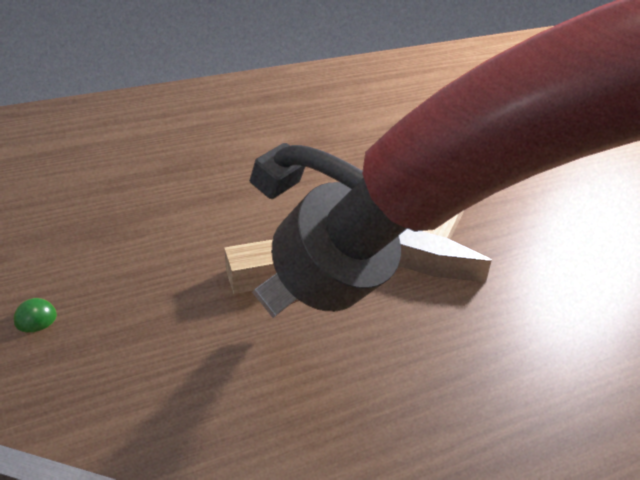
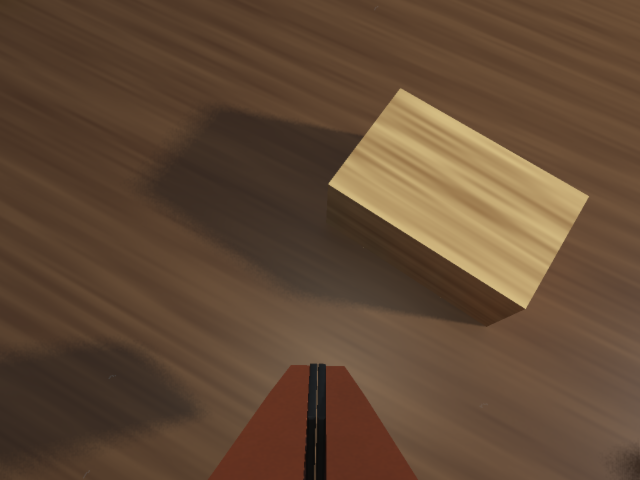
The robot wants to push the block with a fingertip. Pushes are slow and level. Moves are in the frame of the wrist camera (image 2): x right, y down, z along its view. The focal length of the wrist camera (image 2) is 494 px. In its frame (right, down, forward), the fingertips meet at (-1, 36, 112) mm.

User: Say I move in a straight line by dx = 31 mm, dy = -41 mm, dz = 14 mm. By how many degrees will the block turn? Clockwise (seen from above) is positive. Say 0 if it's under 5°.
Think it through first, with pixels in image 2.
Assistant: The push goes from (316, 398) to (437, 218).
In image 2, it goes mostly up.
The center of mass is at (444, 210). Projected to the push's height, it's at (451, 199).
The push's line passes through the center of mass.
Pushing up, through the center of mass, slides it with almost no turn.
Answer: 0

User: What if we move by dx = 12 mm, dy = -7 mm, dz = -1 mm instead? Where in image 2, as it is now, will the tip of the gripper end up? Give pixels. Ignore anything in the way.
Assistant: (371, 367)
